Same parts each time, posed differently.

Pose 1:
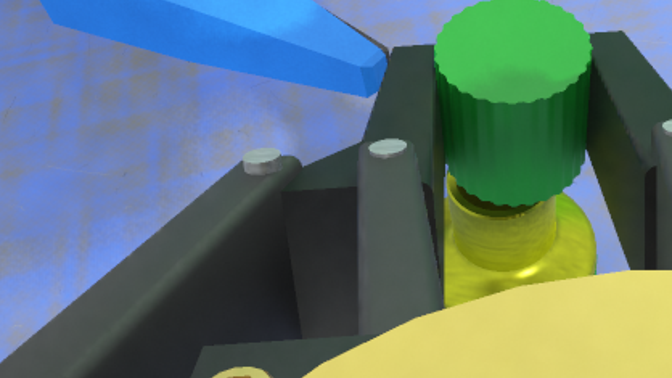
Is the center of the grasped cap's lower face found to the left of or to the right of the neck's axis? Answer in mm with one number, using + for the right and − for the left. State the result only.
+3
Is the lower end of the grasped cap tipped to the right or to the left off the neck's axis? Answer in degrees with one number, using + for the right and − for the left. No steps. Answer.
-2
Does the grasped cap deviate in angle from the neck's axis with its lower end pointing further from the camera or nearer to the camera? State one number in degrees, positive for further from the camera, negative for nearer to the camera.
+1
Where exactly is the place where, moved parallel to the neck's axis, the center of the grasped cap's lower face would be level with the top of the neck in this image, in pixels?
[516, 170]

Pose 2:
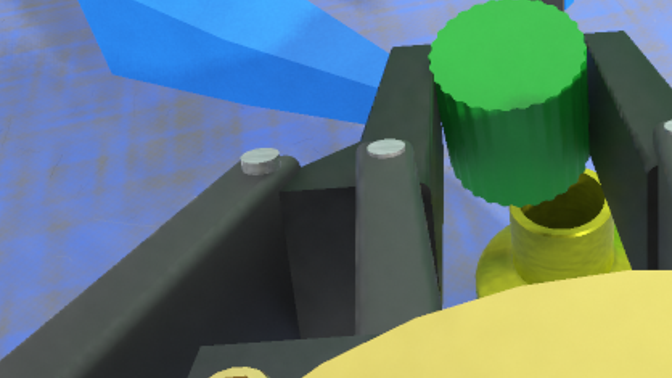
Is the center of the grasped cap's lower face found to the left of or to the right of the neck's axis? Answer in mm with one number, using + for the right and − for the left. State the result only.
-7
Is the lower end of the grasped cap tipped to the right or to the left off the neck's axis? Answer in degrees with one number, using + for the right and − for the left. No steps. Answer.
+2
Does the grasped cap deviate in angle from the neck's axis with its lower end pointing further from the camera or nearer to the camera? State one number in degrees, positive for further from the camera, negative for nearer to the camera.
+10
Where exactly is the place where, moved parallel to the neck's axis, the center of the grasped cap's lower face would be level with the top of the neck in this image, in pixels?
[522, 202]

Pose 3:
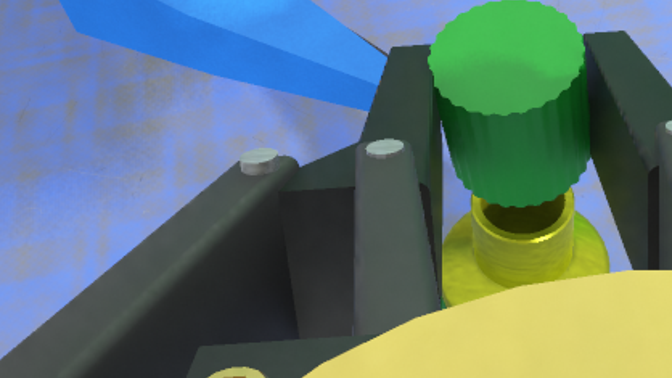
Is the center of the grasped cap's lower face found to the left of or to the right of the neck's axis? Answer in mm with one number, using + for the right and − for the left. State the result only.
0
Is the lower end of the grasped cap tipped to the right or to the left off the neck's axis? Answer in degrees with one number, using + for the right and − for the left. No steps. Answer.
+5
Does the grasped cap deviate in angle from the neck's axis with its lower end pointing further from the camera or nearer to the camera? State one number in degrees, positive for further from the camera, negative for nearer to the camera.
+4
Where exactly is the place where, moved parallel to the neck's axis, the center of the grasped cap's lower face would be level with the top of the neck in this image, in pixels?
[521, 198]

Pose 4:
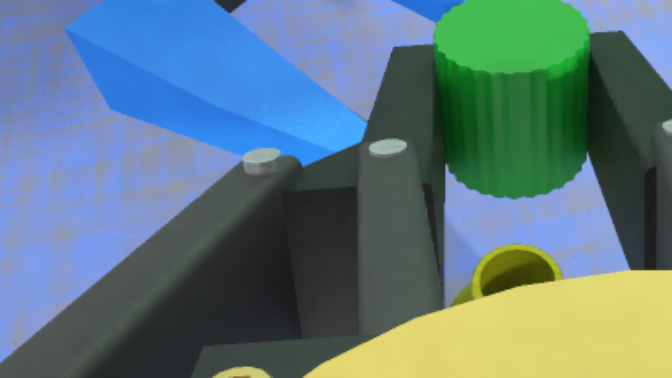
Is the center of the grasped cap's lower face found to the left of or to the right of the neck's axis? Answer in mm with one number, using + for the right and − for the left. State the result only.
0
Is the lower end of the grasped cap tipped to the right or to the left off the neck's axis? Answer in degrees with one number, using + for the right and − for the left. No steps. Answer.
+1
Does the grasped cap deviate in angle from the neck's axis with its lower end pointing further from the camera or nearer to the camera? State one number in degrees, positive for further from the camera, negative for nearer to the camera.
-10
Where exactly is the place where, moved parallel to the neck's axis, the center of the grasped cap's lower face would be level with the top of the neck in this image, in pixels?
[518, 294]
